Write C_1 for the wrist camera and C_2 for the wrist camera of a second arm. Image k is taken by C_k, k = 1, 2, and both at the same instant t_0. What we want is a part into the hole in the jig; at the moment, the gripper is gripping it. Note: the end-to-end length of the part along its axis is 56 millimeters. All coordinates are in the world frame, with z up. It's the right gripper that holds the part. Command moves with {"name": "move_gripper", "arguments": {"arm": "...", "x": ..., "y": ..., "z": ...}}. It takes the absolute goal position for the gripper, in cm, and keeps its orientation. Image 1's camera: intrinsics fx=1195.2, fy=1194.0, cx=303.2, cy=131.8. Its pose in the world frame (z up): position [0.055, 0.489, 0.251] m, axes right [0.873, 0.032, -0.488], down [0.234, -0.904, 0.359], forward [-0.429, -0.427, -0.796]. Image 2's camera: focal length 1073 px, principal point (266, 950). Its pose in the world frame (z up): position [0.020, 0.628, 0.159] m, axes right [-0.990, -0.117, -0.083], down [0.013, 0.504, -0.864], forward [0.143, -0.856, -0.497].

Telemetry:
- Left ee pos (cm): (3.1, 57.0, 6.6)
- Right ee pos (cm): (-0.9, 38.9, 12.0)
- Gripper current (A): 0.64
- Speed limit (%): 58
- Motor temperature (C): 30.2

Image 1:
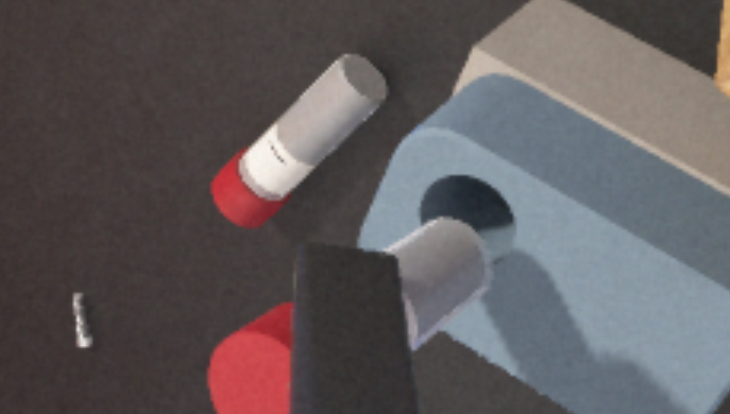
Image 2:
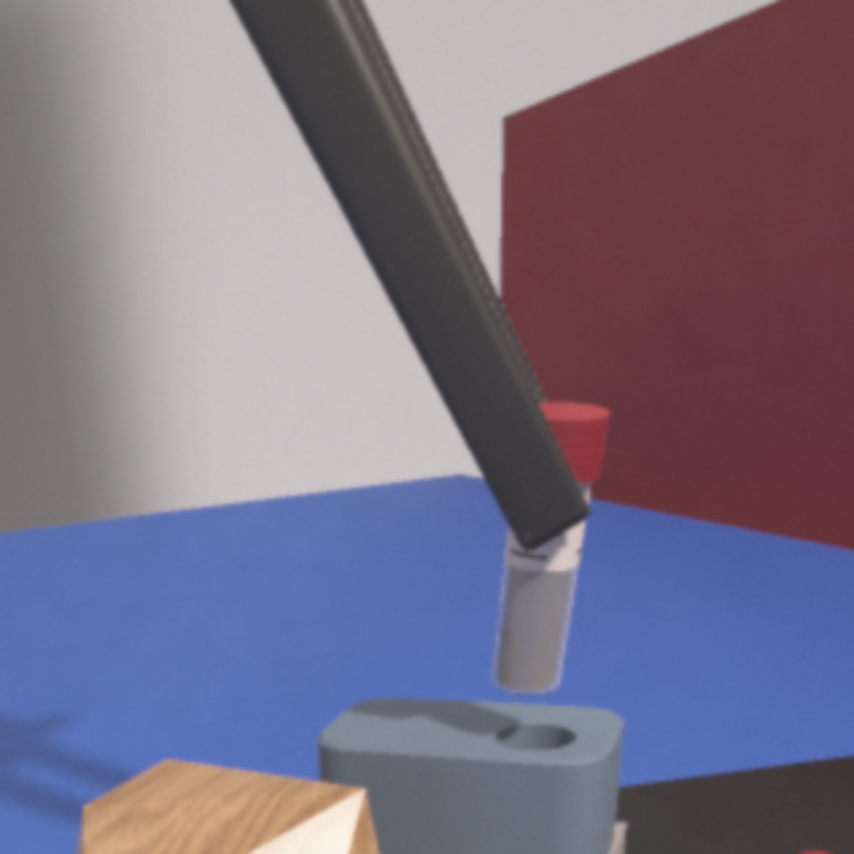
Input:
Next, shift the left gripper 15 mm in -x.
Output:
{"name": "move_gripper", "arguments": {"arm": "left", "x": 1.6, "y": 57.0, "z": 6.6}}

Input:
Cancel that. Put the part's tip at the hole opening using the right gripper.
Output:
{"name": "move_gripper", "arguments": {"arm": "right", "x": -1.2, "y": 38.9, "z": 10.8}}
